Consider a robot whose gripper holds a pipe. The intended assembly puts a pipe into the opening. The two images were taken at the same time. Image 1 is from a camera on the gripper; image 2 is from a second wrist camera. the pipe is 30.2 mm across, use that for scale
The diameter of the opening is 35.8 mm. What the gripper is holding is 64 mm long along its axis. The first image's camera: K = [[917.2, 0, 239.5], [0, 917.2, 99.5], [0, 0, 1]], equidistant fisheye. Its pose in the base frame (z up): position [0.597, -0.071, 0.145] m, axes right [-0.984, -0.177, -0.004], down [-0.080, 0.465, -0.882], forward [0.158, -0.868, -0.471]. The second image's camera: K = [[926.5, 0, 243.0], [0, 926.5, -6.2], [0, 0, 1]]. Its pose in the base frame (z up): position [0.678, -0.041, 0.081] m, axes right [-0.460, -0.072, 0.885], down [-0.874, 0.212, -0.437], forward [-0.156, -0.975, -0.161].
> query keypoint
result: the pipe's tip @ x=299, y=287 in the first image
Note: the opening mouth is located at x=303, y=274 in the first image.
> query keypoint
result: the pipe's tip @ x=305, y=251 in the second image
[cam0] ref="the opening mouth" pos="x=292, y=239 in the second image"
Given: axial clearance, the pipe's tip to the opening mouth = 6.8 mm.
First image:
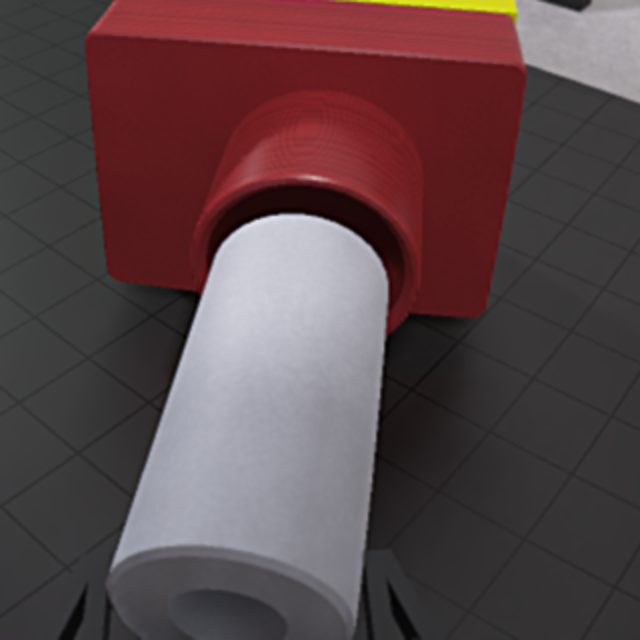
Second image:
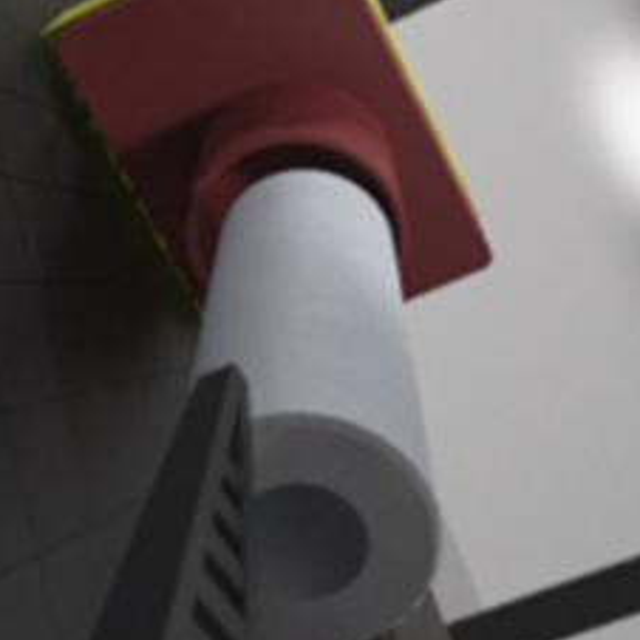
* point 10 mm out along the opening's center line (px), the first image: x=296, y=311
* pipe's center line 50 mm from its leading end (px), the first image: x=248, y=527
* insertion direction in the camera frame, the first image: [0.18, -0.46, 0.87]
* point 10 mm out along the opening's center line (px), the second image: x=291, y=266
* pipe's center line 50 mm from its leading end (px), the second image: x=302, y=448
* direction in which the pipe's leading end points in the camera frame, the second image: [0.07, -0.21, 0.97]
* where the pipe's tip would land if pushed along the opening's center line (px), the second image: x=305, y=233
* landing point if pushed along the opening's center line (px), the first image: x=303, y=262
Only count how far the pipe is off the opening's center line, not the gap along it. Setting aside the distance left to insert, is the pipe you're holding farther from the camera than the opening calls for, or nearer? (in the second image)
Nearer
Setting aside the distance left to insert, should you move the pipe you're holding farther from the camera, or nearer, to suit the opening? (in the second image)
Farther
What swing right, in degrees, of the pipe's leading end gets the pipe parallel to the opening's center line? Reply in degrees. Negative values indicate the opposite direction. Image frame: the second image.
0
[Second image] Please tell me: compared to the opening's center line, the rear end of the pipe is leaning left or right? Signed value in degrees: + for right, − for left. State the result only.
0
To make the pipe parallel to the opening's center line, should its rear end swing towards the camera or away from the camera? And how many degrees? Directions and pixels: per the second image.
0°
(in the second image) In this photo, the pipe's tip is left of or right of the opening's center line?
right
